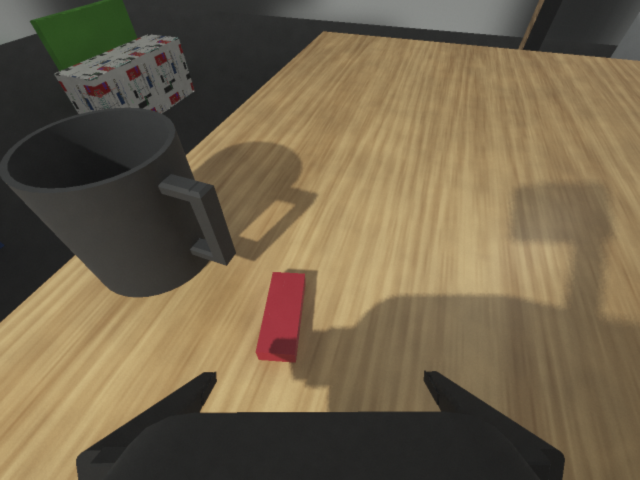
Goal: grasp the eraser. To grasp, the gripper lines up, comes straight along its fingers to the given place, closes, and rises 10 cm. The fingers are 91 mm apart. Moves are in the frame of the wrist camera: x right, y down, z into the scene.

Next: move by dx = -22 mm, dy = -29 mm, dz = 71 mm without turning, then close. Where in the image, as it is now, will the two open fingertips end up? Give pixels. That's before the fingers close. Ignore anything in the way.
[220, 285] and [354, 285]

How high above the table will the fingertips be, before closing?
11 mm

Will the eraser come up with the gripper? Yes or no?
Yes
